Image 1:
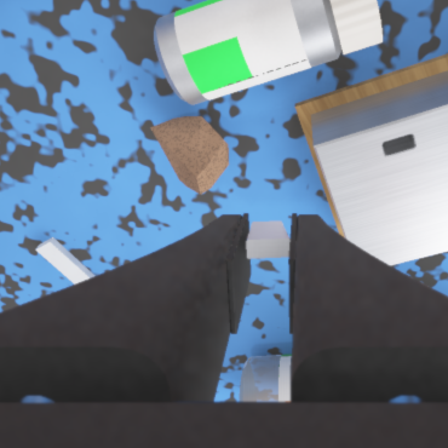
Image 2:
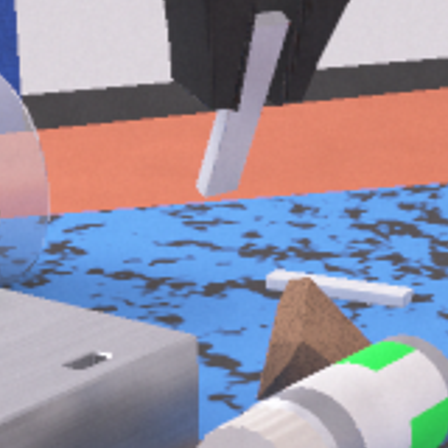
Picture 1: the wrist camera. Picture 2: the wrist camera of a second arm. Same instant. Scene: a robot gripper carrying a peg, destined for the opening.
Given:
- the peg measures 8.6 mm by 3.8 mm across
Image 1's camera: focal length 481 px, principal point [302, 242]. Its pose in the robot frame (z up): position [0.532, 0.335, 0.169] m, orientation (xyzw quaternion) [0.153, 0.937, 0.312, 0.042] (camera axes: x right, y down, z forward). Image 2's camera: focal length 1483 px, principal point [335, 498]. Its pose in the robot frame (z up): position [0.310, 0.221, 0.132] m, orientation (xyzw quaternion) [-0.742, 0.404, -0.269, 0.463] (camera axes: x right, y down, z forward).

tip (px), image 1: [267, 227]
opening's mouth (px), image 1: [399, 145]
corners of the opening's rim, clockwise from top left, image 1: [382, 143], [413, 133], [415, 147], [385, 156]
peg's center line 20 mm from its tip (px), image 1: [267, 235]
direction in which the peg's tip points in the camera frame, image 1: [-0.08, -0.12, 0.99]
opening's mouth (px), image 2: [87, 360]
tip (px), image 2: [216, 188]
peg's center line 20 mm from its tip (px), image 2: [238, 113]
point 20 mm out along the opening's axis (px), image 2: [82, 262]
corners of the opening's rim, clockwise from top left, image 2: [61, 364], [93, 351], [112, 356], [80, 370]
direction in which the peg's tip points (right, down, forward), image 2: [-0.29, 0.60, 0.75]
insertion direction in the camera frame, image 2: [-0.03, 0.90, 0.43]
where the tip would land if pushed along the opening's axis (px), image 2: [217, 307]
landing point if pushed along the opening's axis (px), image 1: [270, 181]
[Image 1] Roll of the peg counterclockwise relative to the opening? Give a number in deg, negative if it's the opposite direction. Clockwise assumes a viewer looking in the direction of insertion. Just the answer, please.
-18
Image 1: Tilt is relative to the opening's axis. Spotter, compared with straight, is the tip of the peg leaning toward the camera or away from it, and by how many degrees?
Away from the camera, 29°
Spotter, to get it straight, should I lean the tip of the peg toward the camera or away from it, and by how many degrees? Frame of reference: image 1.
Toward the camera, 29°
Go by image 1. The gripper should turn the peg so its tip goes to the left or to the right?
So the tip goes to the right.
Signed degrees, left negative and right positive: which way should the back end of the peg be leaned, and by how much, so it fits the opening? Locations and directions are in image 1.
-8°
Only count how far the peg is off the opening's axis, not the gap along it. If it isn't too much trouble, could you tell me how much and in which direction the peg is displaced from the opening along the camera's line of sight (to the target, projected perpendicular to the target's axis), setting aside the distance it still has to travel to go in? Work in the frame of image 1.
5.5 mm away from the camera
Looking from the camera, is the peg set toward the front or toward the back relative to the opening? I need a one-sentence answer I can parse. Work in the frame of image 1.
It is set toward the back.
